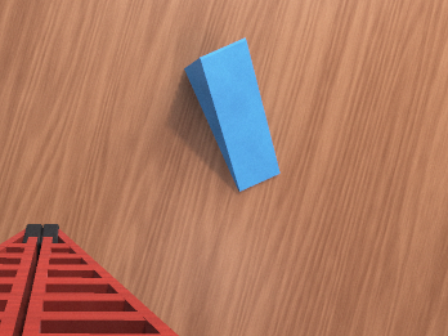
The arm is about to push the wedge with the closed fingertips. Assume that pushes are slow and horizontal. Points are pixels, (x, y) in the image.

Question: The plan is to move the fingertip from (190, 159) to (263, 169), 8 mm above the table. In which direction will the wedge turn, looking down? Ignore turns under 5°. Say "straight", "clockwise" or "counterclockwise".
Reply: counterclockwise
